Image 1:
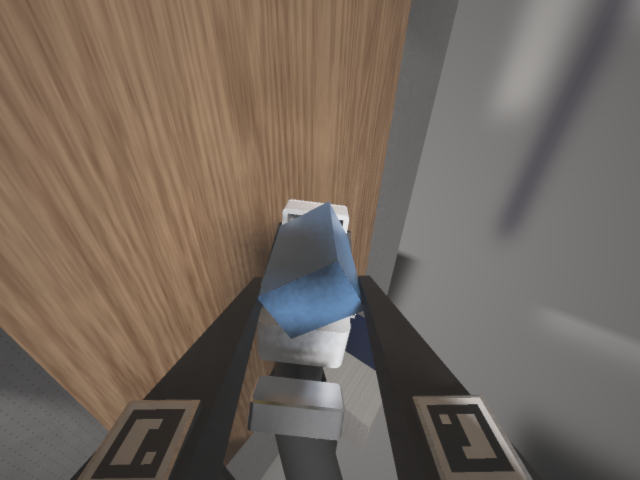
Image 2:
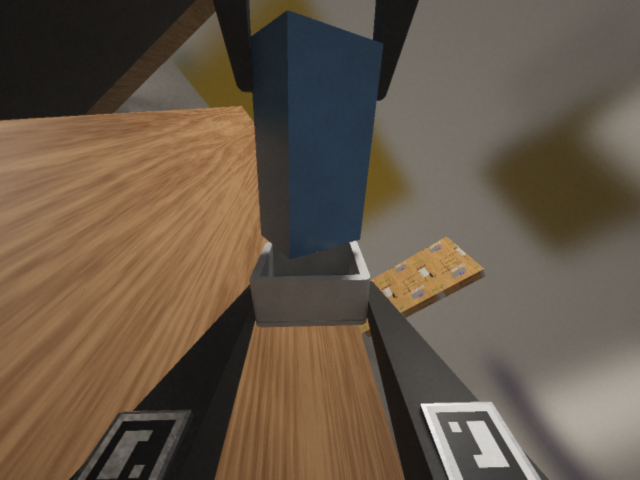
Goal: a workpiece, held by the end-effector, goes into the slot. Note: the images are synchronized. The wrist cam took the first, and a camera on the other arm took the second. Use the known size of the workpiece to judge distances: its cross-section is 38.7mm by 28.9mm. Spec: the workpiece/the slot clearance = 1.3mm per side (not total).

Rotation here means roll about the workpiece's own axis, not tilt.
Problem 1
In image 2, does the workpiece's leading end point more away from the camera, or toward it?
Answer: away
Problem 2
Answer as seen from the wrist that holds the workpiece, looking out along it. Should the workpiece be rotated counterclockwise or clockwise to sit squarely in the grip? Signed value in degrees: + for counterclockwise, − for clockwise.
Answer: -27.3
